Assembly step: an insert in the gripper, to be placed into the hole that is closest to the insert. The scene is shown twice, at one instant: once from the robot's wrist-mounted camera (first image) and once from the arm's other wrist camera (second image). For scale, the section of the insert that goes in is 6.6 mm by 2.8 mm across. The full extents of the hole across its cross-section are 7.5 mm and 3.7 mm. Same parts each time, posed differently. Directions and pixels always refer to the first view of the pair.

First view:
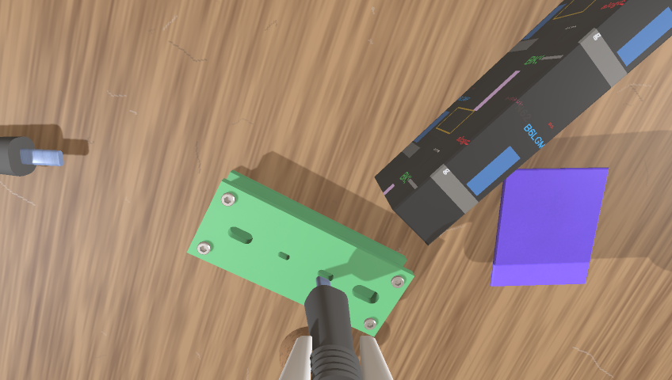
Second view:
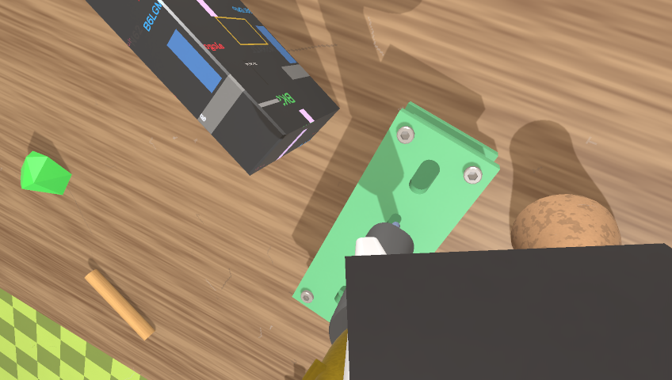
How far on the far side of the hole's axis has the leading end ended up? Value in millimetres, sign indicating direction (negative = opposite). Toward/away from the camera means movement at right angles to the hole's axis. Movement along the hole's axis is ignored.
1

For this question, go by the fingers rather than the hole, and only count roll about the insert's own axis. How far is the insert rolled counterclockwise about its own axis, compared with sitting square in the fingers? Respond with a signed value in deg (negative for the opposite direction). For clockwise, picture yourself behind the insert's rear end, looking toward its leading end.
-30
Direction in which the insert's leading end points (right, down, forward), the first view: [-0.12, -0.35, 0.93]

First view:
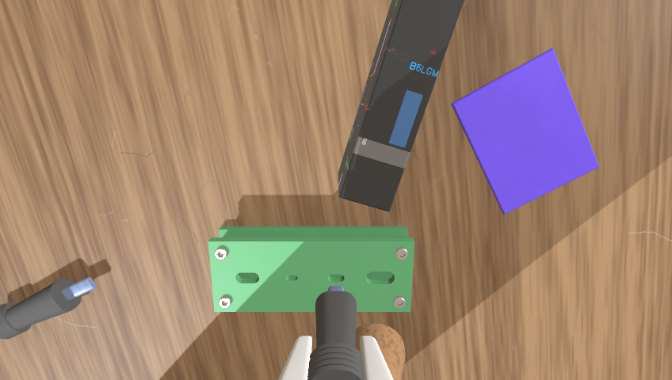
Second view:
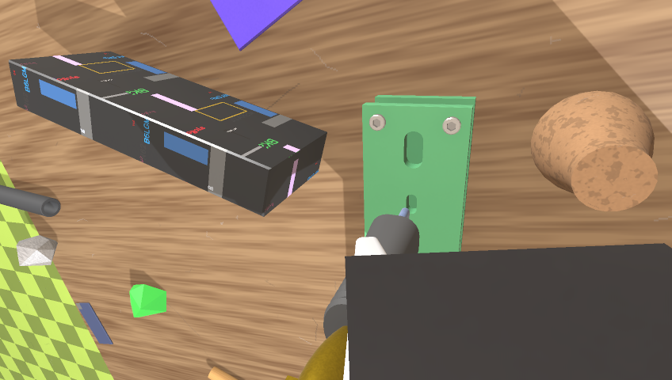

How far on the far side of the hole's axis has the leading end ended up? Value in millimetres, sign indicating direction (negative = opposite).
0

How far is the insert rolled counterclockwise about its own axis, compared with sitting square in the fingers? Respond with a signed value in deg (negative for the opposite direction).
0
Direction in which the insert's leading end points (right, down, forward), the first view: [0.00, -0.25, 0.97]
